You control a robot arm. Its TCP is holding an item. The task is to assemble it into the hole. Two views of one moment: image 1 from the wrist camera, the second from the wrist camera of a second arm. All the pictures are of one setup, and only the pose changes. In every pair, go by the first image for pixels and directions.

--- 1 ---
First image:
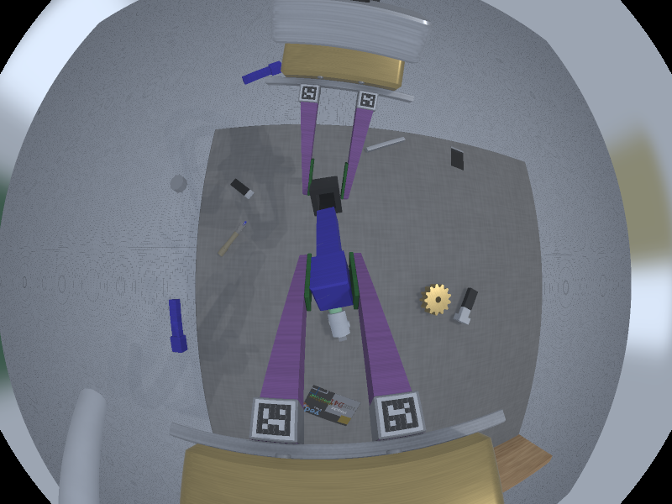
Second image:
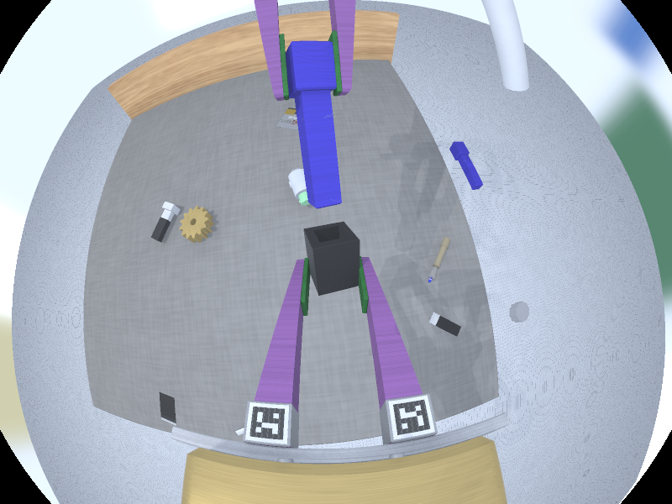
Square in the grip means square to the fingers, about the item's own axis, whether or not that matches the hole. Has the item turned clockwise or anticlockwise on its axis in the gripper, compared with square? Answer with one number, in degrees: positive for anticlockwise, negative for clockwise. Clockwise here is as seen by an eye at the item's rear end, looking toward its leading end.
12
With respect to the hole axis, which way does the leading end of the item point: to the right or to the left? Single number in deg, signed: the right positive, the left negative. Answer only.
-2
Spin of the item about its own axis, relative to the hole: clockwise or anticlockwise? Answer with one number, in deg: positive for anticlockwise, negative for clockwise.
5
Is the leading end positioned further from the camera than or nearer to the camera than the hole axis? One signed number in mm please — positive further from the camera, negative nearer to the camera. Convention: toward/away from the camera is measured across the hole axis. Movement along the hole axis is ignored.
6
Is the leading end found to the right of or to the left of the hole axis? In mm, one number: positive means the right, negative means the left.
1
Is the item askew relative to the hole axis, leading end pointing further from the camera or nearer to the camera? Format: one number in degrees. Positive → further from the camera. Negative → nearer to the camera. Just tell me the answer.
-4
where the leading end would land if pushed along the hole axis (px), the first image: (327, 207)

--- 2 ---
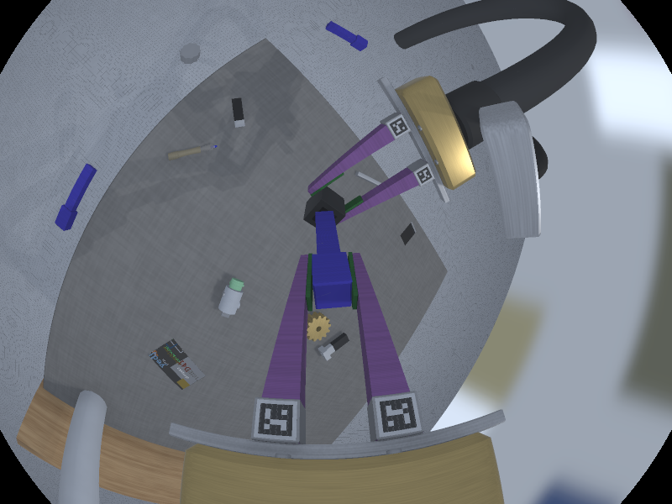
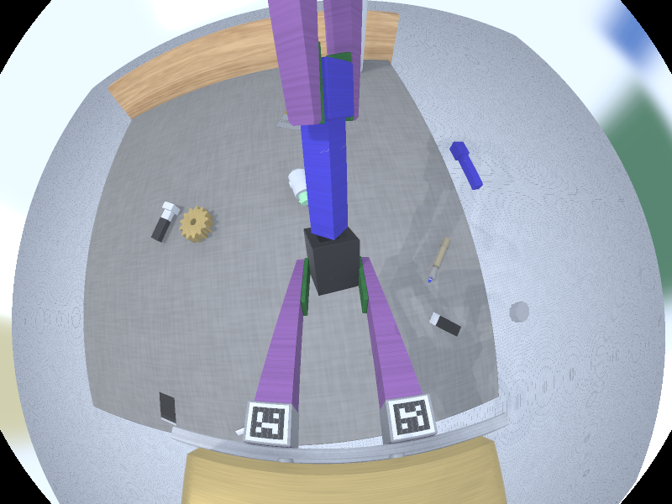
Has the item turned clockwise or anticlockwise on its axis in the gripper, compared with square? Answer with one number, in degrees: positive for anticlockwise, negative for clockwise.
1
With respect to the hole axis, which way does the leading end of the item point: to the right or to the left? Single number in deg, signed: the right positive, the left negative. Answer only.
-4
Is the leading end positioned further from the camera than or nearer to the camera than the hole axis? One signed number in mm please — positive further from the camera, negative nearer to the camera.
0
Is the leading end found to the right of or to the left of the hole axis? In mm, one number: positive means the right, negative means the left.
0
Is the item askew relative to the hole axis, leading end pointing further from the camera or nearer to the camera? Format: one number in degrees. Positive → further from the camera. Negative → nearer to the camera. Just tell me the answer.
4
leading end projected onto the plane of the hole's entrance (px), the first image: (324, 217)
